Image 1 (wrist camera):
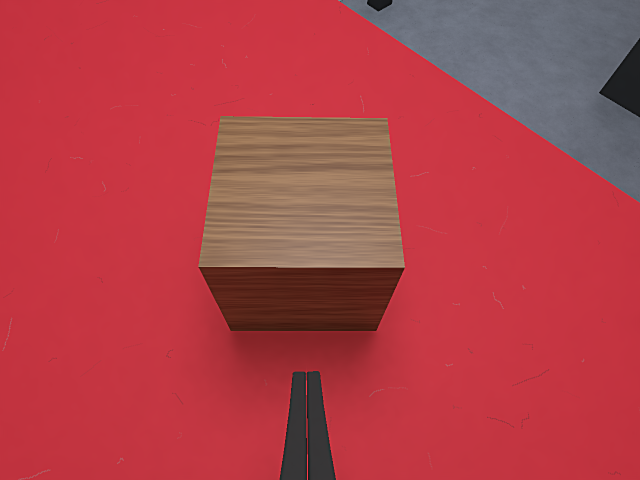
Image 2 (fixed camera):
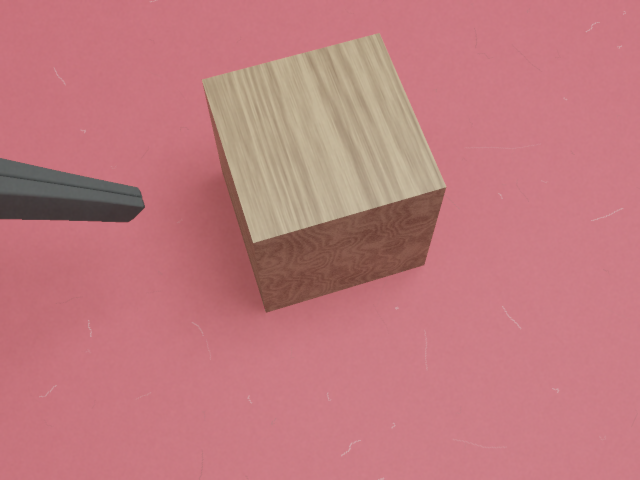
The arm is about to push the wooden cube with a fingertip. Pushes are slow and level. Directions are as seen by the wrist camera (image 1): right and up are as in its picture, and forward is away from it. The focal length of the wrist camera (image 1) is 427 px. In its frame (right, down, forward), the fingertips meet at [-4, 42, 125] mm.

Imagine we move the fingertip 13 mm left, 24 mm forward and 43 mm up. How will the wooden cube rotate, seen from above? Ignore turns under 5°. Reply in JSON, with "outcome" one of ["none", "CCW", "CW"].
{"outcome": "CW"}

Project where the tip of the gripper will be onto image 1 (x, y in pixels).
[270, 235]

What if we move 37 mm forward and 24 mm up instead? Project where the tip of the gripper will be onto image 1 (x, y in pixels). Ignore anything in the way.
[309, 286]

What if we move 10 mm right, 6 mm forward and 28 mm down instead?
[340, 468]
